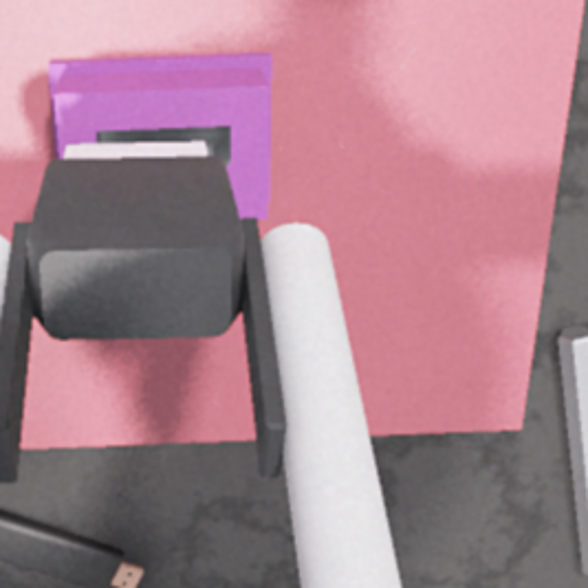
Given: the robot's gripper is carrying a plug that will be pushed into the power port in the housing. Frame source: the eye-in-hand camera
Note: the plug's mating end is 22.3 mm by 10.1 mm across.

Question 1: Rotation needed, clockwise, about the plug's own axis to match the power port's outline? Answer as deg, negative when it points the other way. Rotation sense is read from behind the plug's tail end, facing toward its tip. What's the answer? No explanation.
-1
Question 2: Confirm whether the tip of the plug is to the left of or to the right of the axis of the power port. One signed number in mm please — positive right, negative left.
-5
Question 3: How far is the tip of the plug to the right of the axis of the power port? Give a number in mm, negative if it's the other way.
-5
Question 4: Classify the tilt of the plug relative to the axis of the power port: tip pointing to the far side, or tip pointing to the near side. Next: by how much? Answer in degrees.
near side, 1 degree
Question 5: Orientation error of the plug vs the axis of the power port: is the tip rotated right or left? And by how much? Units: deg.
0 degrees
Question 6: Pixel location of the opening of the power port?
[164, 158]
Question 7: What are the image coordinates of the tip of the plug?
[136, 172]
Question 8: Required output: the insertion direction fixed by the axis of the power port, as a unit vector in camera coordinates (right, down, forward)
[-0.02, -0.43, 0.90]
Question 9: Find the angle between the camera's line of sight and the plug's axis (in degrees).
19 degrees
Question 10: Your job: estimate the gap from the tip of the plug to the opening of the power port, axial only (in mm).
5 mm
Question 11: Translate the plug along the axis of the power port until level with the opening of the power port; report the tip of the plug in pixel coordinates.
[136, 163]
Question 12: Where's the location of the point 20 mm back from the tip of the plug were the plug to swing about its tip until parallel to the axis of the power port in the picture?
[136, 215]
